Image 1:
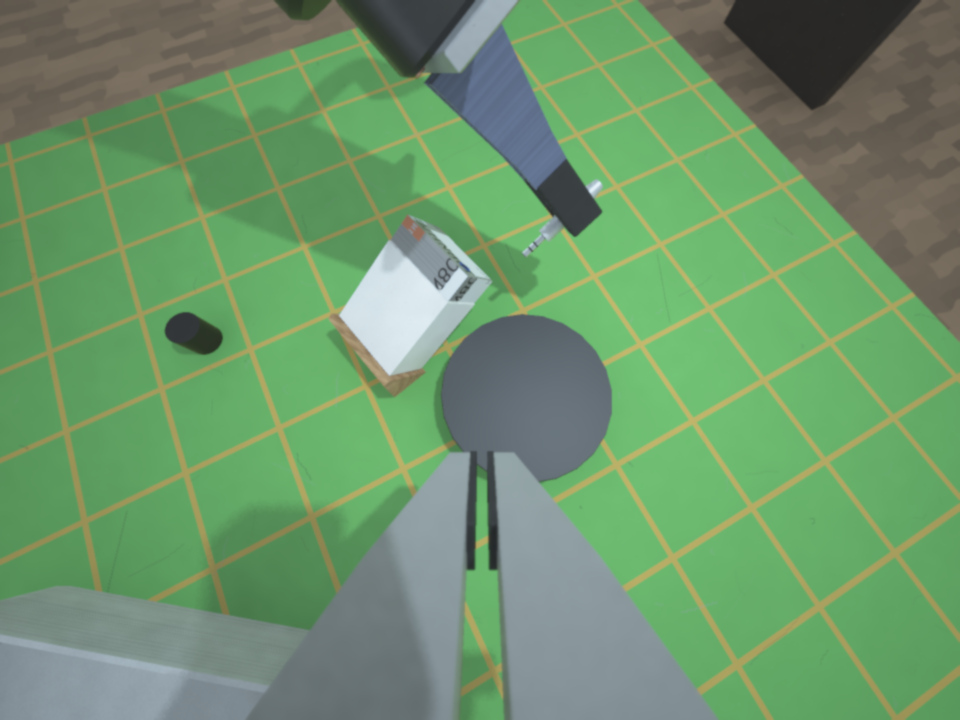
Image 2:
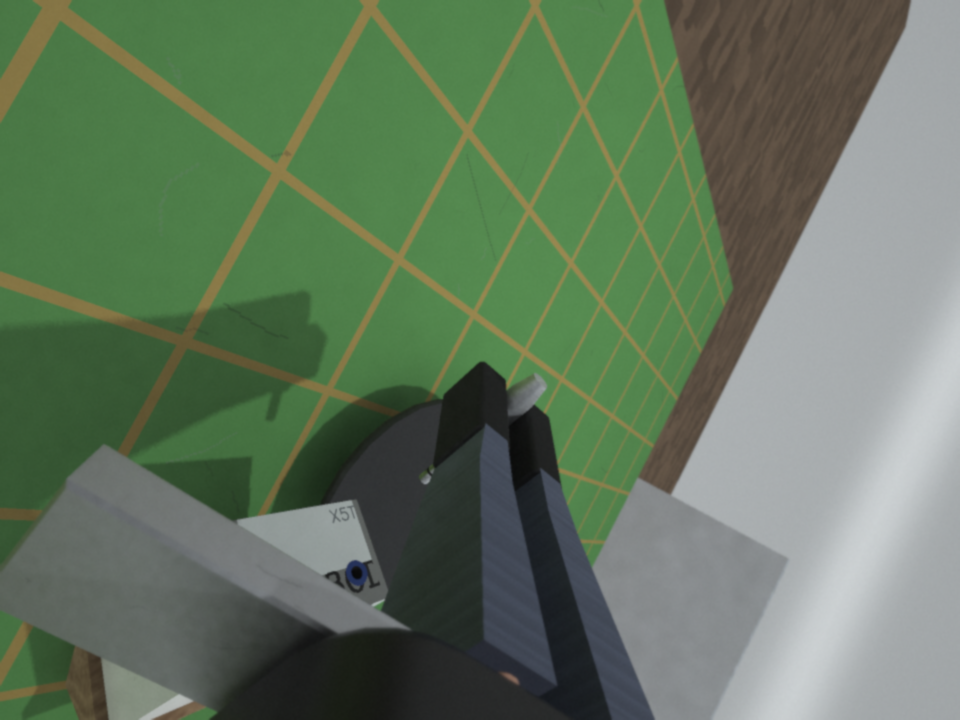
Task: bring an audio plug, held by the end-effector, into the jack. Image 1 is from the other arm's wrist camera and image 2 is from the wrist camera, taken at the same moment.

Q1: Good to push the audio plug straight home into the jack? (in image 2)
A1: Not yet. Swing the audio plug's back end 4° toward the bottom of the picture and 6° toward the viewer, pivoting on its tip. Move the audio plug 0.012 m toward the bottom of the picture and 0.019 m toward the viewer. Then guide it straight in.
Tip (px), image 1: (523, 255)
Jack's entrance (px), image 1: (464, 266)
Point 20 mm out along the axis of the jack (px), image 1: (488, 235)
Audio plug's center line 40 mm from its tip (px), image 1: (583, 198)
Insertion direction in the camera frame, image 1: [-0.62, 0.68, 0.38]
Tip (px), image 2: (422, 480)
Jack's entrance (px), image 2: (356, 572)
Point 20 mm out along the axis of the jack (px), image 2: (399, 545)
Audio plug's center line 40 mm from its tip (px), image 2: (514, 402)
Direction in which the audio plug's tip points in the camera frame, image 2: [-0.69, 0.63, 0.34]
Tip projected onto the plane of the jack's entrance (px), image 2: (377, 512)
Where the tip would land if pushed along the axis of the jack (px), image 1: (496, 288)
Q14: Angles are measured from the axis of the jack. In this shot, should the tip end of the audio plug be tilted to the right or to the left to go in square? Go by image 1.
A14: It should be tilted to the right.
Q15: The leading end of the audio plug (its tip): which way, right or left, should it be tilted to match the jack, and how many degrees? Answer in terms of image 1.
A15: Right, 7°
